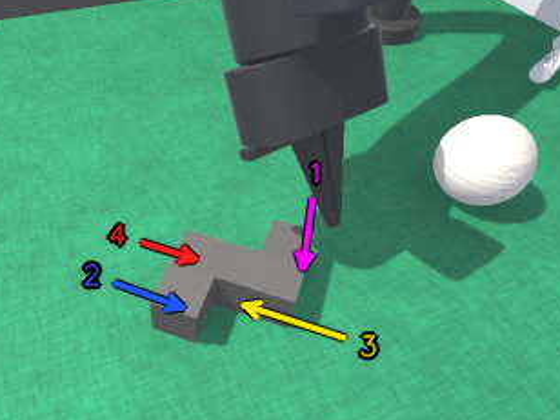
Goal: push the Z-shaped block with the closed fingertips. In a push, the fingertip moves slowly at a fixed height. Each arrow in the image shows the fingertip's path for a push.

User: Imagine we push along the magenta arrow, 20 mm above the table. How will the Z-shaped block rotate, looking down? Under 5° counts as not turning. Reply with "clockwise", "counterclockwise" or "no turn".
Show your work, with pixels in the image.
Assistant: The push goes from (312, 199) to (302, 268).
In the image, it goes mostly down.
The center of mass is at (236, 278). Projected to the push's height, it's at (237, 274).
The push's line passes right of the center of mass.
Pushing down, right of the center of mass, turns it clockwise.
Answer: clockwise
